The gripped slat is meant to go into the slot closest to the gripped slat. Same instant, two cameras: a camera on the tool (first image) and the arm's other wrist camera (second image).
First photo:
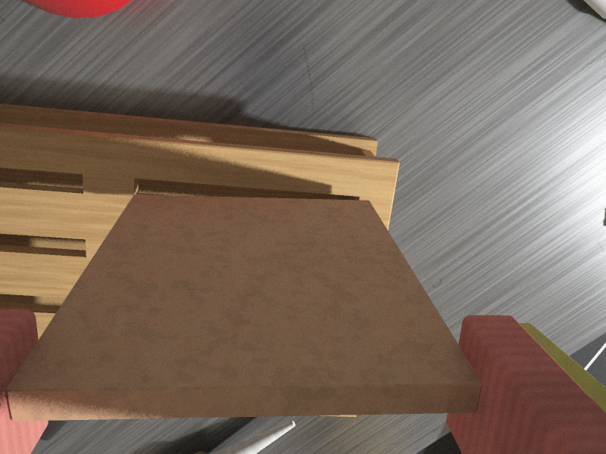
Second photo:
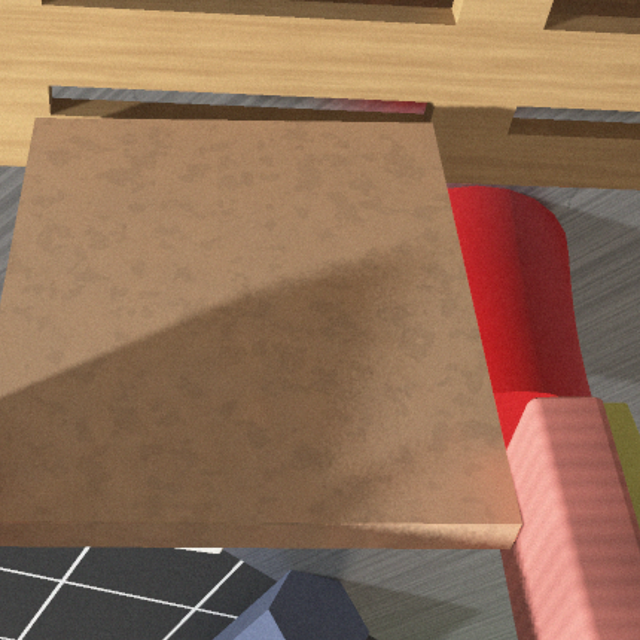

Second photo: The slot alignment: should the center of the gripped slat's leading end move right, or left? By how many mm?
1.6 mm right

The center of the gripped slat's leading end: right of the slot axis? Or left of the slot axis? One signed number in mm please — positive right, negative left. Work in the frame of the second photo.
-1.6

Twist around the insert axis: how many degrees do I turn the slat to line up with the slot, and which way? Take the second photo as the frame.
3°, clockwise

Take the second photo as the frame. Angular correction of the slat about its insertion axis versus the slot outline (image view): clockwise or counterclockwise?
clockwise

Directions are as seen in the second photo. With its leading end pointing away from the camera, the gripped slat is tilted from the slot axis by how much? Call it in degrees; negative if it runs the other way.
+2

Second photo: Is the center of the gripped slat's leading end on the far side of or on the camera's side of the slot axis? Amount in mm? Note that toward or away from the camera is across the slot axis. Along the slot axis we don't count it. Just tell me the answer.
0.4 mm to the camera's side

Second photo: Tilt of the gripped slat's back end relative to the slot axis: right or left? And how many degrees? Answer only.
1° left

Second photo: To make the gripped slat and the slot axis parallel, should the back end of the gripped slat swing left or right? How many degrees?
1° right
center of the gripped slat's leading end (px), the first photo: (254, 206)
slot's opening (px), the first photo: (248, 197)
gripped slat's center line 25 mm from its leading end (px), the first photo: (254, 245)
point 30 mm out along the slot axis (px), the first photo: (244, 237)
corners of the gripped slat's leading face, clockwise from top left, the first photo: (134, 194), (369, 200), (367, 217), (135, 212)
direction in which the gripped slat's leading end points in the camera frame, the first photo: [-0.09, -0.38, 0.92]
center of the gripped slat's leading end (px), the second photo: (234, 133)
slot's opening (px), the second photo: (243, 108)
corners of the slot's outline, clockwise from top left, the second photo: (48, 85), (435, 102), (428, 130), (50, 115)
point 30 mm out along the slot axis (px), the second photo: (250, 235)
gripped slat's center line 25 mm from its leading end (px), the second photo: (236, 239)
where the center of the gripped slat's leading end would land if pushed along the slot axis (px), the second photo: (232, 107)
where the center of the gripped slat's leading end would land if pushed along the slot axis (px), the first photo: (254, 198)
